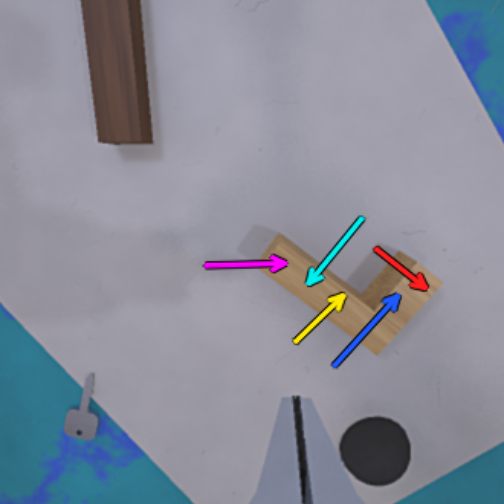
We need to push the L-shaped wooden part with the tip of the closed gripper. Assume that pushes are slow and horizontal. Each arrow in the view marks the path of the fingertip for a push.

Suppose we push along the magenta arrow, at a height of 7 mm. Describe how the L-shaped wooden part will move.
It slides, and turns clockwise by about 10° (seen from above).

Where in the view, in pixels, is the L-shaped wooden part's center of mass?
(348, 291)

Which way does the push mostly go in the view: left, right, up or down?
right

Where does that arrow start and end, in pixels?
From (206, 265) to (284, 263)
